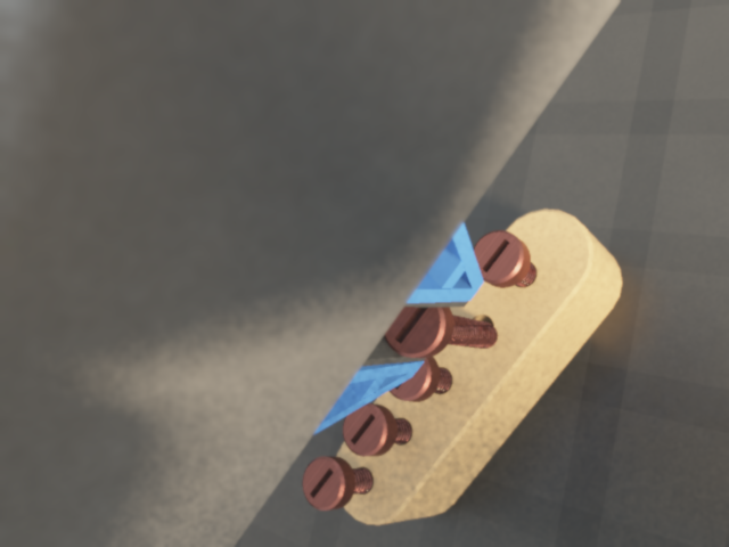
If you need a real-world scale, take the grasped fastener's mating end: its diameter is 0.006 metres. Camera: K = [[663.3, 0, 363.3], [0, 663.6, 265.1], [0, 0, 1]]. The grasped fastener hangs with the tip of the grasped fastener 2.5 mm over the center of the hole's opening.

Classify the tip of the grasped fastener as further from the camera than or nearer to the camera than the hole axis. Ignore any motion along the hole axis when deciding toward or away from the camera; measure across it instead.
nearer

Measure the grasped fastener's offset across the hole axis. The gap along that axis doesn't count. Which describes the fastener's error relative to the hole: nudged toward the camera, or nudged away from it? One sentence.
It's nudged toward the camera.

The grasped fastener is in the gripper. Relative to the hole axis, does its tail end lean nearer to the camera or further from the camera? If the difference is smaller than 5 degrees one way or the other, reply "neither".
nearer

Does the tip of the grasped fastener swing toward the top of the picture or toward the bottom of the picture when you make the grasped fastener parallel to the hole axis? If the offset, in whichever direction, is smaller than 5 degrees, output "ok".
ok

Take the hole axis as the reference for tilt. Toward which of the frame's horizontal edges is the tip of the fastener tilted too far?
Toward the top edge

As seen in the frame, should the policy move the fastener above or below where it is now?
Above

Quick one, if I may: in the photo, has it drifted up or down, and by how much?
Down, 1.2 mm

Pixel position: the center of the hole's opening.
(481, 328)

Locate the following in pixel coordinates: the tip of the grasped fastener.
(485, 335)

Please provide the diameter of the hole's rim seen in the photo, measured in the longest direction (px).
28 px

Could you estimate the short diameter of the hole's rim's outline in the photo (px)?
26 px

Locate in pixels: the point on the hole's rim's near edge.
(493, 332)

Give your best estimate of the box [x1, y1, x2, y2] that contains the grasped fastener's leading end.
[473, 322, 498, 348]

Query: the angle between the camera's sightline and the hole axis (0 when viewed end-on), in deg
24.2 degrees

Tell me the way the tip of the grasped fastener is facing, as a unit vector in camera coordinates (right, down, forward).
[0.44, 0.14, 0.89]

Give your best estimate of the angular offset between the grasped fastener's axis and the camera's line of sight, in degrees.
16.1 degrees

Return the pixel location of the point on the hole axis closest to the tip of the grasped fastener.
(476, 326)

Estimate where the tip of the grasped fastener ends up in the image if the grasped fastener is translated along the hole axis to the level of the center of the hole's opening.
(489, 337)

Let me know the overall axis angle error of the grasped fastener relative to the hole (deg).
8.3 degrees
